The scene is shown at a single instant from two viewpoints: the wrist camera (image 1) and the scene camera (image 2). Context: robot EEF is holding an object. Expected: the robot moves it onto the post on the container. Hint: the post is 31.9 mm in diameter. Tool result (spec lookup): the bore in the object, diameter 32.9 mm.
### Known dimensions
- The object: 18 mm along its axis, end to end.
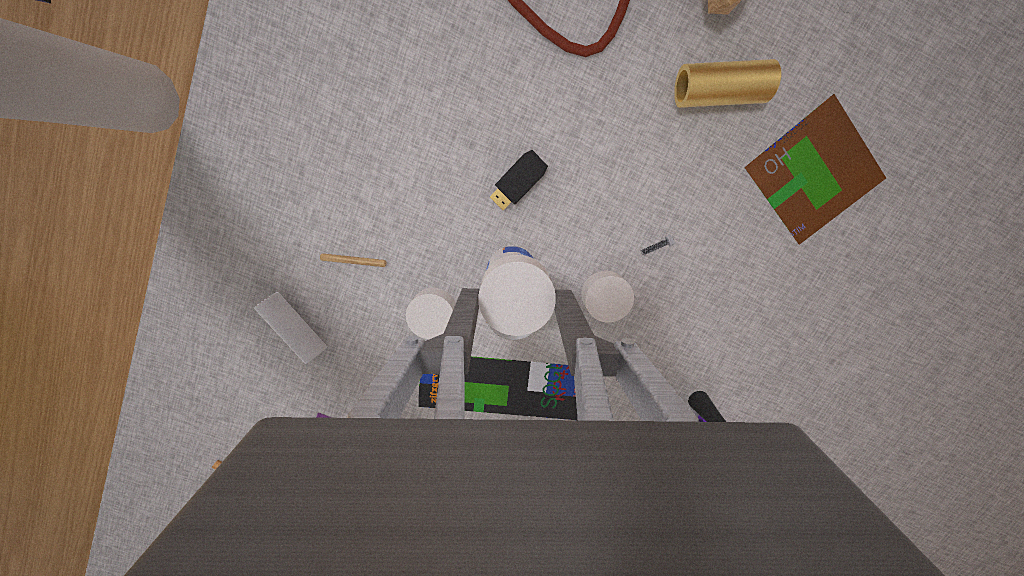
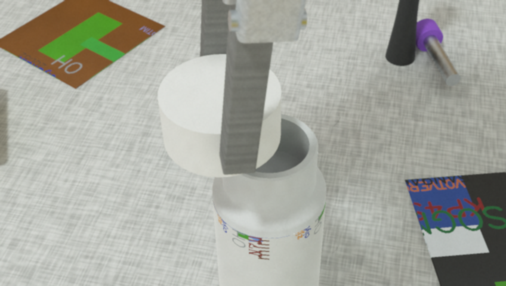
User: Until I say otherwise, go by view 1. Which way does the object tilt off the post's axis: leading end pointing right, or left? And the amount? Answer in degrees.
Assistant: 0.0°
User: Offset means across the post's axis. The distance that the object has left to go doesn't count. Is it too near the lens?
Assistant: Yes
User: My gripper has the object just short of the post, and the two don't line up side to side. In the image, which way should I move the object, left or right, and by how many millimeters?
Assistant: Left, 2.1 mm
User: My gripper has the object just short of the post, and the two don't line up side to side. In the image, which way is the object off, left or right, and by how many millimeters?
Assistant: Right, 2.1 mm
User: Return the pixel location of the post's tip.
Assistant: (513, 313)
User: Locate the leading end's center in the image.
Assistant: (516, 289)
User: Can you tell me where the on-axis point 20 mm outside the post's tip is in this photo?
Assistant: (514, 326)
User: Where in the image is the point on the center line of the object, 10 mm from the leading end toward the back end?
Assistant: (516, 294)
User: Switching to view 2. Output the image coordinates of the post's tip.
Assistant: (269, 143)
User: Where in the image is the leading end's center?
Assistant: (222, 135)
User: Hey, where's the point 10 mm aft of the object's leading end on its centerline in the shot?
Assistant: (220, 111)
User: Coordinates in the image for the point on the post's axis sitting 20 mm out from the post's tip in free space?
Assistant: (269, 97)
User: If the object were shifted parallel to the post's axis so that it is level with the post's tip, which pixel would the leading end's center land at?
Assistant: (222, 148)
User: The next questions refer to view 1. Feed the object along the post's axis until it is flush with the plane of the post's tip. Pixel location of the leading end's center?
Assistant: (516, 286)
